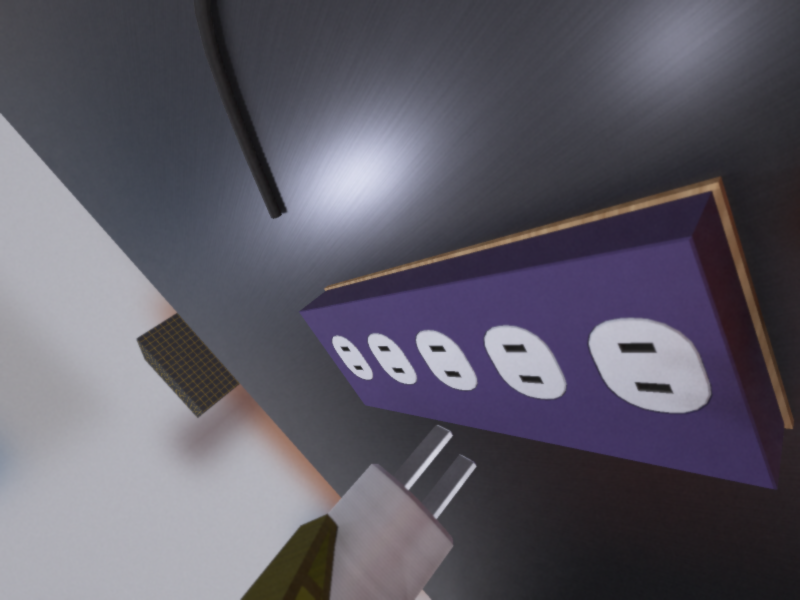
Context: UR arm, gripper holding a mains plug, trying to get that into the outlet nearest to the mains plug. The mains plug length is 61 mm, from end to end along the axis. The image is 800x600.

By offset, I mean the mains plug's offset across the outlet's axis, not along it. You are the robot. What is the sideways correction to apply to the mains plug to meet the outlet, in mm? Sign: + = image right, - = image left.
+2.4 mm
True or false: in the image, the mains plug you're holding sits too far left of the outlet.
True
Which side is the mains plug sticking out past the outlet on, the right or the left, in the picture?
left
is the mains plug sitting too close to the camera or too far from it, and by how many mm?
too far from the camera, 2.3 mm
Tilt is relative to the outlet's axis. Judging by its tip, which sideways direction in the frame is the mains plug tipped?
Right
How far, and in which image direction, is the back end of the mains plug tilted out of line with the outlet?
4° to the left
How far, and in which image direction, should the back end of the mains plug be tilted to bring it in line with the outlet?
4° to the right
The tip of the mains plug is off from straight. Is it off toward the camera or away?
toward
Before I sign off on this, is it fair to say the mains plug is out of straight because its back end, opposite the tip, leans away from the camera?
Yes
